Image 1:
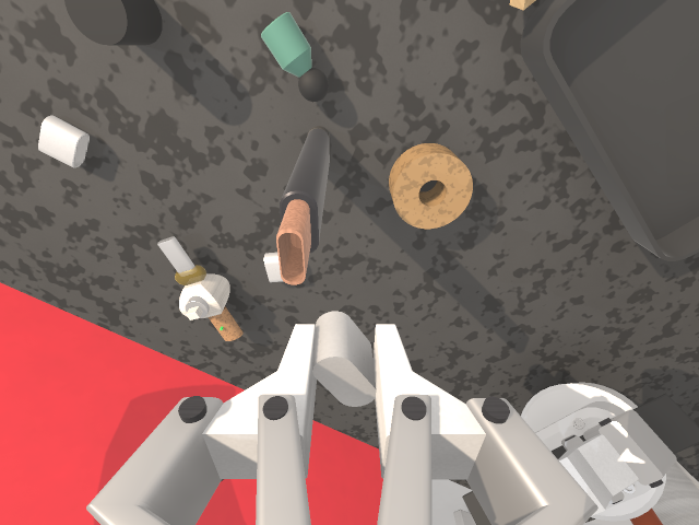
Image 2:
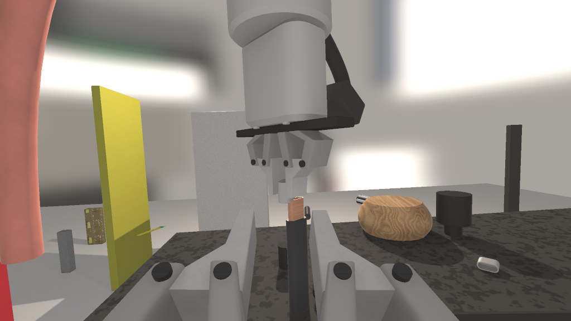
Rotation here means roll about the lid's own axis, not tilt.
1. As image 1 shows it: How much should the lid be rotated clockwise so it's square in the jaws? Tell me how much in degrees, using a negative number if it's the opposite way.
32
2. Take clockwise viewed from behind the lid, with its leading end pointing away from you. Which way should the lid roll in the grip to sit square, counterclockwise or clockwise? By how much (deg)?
Clockwise, 32°
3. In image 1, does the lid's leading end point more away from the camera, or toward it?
Away
